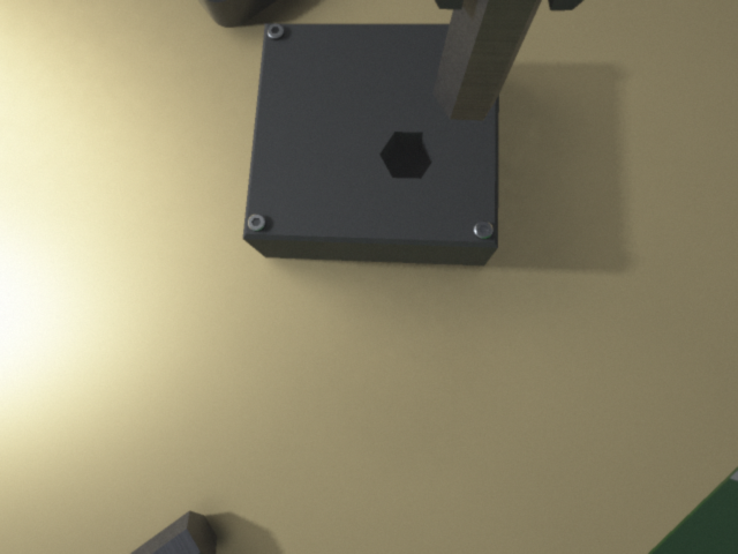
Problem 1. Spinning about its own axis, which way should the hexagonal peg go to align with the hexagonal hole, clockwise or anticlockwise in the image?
It should go clockwise.
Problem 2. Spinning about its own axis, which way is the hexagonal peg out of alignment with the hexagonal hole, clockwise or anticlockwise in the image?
It's out anticlockwise.
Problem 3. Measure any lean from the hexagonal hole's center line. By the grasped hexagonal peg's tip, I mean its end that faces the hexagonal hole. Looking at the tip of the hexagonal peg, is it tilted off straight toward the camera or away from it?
Toward
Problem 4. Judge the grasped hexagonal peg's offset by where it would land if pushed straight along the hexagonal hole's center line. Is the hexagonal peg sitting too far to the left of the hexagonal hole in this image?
No
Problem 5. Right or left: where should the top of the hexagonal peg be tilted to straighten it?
left
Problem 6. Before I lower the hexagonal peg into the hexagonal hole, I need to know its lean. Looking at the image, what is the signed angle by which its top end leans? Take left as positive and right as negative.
-5°
